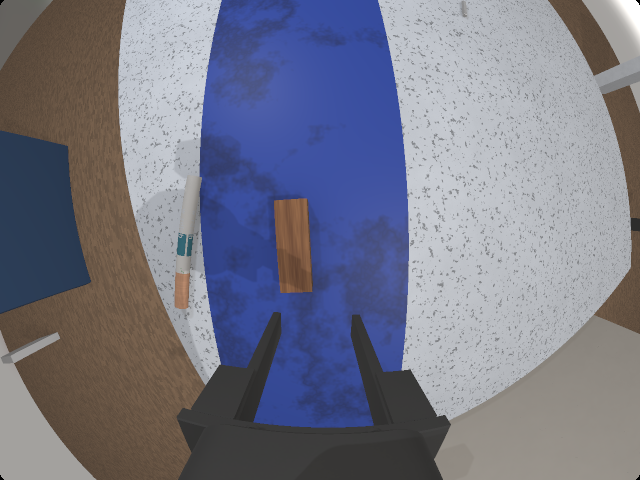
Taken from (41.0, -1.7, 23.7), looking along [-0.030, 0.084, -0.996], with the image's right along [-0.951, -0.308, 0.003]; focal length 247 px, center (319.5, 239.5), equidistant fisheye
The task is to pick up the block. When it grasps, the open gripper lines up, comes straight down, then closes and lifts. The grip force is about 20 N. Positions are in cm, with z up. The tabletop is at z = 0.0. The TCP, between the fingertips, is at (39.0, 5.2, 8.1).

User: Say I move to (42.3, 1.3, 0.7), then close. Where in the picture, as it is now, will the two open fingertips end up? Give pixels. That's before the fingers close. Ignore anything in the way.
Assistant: (271, 243) and (322, 245)

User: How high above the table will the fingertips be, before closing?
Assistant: 0.7 cm

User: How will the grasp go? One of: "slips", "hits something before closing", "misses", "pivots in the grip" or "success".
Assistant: success

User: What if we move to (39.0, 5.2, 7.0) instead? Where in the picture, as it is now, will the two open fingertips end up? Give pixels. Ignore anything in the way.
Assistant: (283, 317) and (349, 318)

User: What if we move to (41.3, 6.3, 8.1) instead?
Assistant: (247, 325) and (315, 329)
